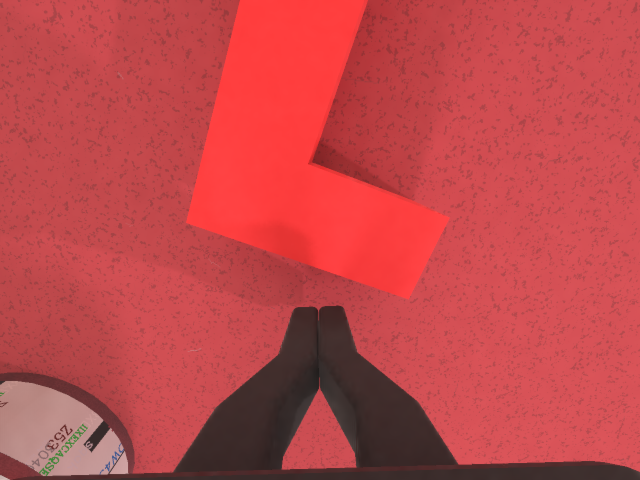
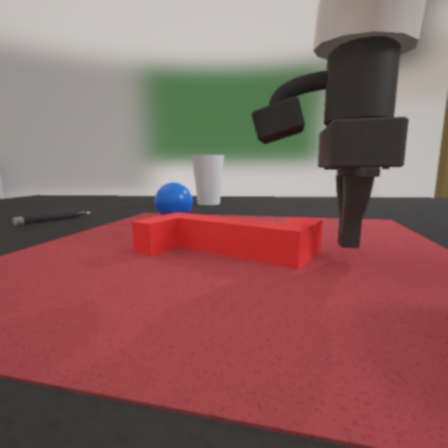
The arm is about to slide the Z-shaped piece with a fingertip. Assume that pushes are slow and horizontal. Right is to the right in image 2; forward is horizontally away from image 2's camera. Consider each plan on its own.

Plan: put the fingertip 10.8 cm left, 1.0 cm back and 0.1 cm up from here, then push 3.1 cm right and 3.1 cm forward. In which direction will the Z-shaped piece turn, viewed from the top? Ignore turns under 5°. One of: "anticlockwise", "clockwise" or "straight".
anticlockwise

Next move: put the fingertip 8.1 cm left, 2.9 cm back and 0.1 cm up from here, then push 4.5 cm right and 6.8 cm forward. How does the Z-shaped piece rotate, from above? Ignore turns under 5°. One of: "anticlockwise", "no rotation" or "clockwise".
anticlockwise

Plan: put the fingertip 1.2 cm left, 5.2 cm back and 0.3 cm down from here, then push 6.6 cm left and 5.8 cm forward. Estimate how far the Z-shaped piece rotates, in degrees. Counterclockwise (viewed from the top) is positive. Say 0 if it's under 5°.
0

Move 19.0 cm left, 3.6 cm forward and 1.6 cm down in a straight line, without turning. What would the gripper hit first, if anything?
The Z-shaped piece

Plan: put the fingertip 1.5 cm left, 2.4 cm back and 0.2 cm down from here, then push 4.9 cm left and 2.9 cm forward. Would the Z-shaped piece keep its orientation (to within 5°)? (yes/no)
yes

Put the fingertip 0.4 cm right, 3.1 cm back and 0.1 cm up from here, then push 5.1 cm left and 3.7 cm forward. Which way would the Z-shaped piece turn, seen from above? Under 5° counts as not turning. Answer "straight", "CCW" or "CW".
straight

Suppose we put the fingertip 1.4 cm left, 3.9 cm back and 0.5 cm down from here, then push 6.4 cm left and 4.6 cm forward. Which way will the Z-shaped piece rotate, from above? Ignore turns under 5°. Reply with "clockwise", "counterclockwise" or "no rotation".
no rotation
